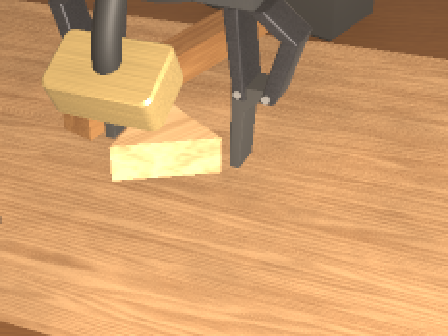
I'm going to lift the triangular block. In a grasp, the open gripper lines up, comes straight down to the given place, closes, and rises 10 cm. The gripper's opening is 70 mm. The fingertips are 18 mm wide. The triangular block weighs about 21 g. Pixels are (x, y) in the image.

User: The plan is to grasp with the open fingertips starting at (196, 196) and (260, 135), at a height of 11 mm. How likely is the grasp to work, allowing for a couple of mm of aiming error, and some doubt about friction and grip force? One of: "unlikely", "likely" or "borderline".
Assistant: borderline
